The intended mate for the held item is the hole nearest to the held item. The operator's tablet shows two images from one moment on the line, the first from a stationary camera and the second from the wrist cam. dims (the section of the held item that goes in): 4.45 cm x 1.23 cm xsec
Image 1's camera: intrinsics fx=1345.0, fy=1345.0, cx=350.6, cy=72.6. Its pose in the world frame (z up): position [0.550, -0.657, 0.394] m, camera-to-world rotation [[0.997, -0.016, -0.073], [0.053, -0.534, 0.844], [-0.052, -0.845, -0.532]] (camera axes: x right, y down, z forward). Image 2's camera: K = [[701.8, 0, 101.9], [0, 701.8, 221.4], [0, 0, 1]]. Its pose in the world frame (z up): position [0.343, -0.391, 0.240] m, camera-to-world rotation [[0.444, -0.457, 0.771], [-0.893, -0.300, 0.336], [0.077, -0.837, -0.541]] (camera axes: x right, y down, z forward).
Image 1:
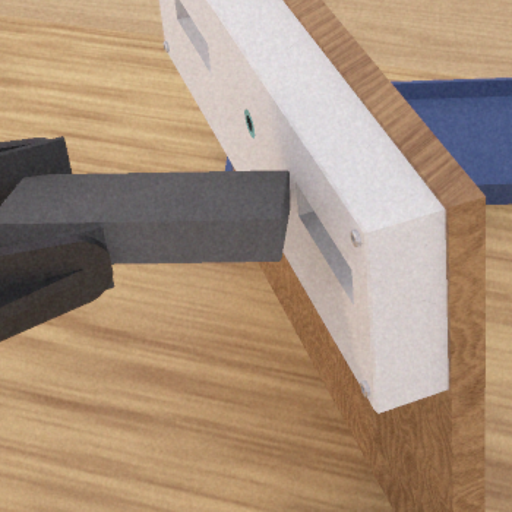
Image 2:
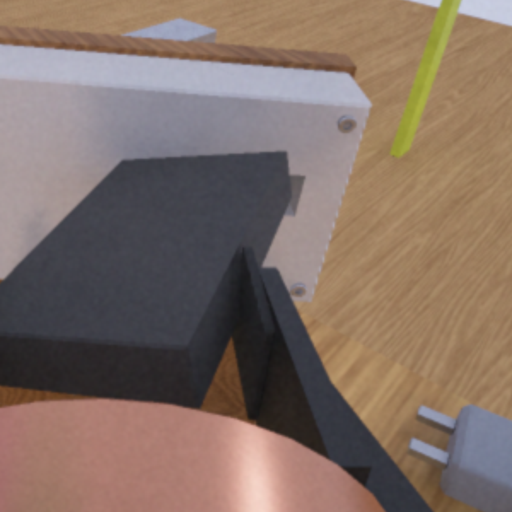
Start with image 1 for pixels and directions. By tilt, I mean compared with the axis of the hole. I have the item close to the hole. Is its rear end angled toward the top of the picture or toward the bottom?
Top
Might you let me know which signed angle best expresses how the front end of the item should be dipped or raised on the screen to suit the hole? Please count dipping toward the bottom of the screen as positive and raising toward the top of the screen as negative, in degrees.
-15°
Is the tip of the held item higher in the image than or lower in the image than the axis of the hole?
Higher
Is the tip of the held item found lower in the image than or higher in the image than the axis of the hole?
Higher
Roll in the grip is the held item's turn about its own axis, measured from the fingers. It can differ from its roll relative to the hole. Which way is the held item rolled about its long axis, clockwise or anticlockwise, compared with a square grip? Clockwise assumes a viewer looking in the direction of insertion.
Anticlockwise
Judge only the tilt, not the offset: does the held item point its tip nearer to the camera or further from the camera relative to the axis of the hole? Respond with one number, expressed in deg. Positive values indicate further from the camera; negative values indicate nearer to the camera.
-17
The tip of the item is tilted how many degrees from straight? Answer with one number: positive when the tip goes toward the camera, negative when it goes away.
+17°
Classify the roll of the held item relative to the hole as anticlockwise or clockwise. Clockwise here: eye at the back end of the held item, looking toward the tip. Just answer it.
Anticlockwise
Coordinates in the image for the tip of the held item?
(285, 213)
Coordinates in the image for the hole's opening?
(323, 241)
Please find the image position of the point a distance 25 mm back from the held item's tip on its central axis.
(200, 214)
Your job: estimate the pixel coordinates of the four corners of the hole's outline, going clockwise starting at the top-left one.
(295, 181), (351, 270), (354, 306), (298, 215)
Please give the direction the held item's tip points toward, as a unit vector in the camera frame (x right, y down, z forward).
[1.00, -0.02, -0.02]
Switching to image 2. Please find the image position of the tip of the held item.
(204, 176)
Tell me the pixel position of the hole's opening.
(219, 190)
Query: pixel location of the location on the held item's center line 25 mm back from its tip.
(173, 219)
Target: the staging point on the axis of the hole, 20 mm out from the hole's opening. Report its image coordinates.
(229, 229)
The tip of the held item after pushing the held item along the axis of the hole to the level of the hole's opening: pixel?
(200, 161)
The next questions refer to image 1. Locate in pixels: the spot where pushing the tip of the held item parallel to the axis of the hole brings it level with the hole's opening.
(313, 205)
